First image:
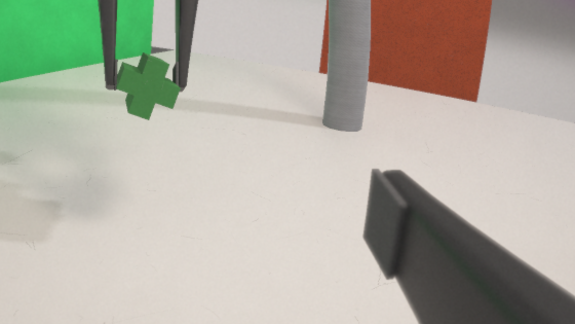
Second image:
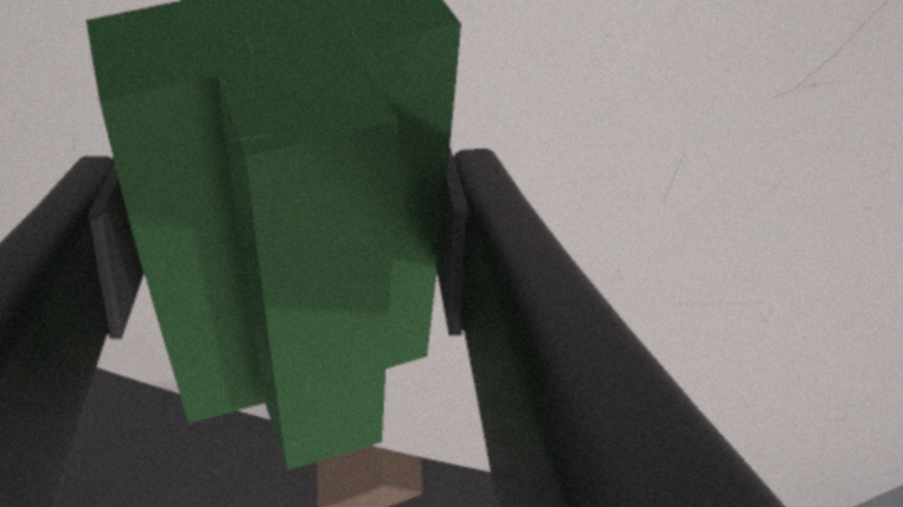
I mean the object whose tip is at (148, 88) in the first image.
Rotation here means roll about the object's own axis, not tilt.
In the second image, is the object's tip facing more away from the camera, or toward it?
Away

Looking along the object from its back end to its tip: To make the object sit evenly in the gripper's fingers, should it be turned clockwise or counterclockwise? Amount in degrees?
18° clockwise
